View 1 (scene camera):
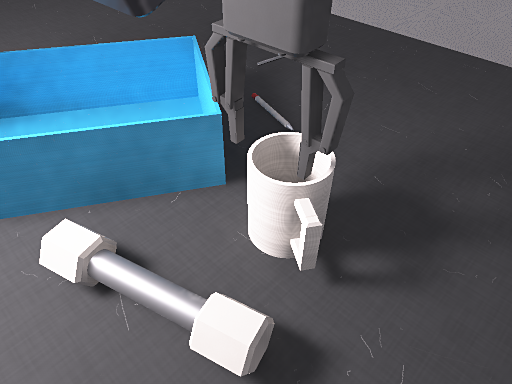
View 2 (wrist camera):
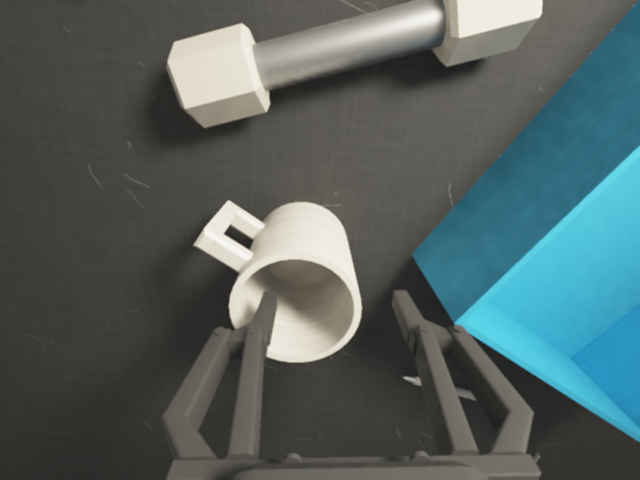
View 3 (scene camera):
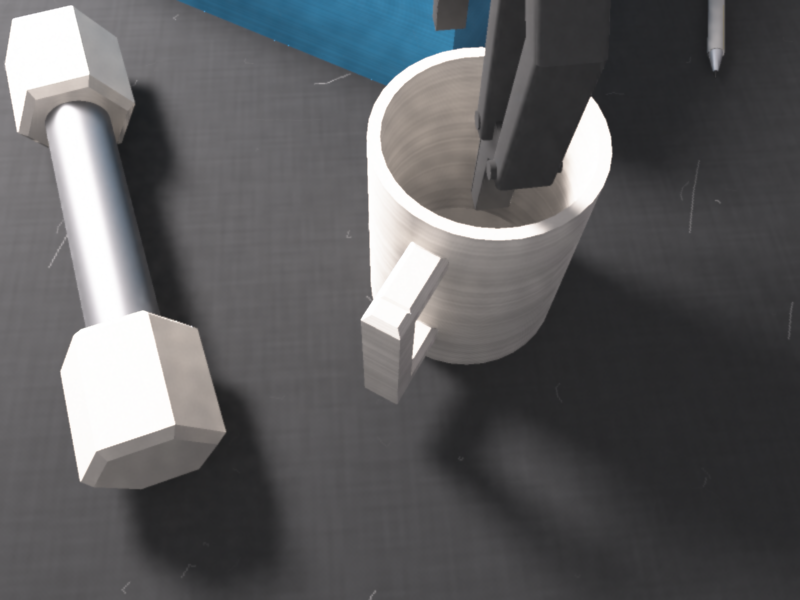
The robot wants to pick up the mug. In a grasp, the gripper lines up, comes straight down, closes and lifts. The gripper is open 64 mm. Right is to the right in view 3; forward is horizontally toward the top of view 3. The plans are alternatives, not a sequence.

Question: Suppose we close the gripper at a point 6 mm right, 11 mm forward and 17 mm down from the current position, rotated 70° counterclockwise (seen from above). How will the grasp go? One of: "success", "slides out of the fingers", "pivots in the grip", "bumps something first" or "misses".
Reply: slides out of the fingers

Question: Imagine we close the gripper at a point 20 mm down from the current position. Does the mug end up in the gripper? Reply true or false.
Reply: true

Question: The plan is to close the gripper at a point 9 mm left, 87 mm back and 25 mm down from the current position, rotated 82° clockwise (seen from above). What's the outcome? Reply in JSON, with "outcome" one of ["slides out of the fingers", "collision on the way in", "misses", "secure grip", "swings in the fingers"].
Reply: {"outcome": "misses"}

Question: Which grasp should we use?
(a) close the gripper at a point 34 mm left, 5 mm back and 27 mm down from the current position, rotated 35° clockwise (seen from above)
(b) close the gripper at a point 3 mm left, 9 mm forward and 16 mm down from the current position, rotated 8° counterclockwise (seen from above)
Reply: (b)

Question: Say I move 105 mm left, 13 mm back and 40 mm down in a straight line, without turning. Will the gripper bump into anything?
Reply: Yes

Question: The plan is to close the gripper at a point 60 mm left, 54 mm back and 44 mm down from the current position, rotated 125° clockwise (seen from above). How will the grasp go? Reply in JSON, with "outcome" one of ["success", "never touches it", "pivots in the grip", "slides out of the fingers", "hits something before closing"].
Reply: {"outcome": "hits something before closing"}

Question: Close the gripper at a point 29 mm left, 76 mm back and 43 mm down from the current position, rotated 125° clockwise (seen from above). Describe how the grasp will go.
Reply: It's held firmly, and lifts cleanly.

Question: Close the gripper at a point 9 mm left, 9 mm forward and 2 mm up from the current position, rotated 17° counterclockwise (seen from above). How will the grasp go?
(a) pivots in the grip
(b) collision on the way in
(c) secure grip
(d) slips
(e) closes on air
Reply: c

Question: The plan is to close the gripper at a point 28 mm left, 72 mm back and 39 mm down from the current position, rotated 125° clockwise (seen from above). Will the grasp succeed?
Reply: Yes

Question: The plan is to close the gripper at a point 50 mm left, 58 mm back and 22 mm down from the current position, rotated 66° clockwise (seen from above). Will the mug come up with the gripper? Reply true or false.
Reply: false

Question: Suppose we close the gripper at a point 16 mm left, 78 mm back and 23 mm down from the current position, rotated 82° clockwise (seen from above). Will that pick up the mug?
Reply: No
